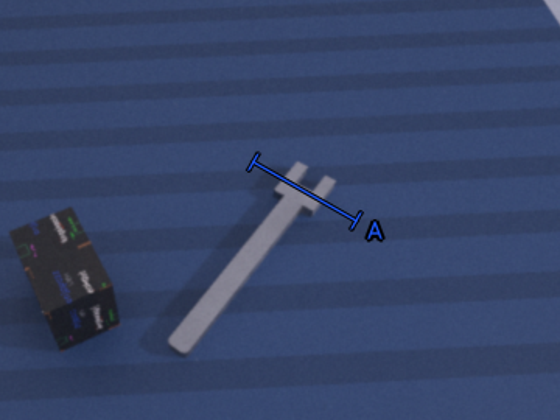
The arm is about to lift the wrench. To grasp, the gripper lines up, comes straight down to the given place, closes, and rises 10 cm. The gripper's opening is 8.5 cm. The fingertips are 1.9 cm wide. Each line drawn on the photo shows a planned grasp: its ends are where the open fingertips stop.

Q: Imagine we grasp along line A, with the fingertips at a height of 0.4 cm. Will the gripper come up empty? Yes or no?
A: No
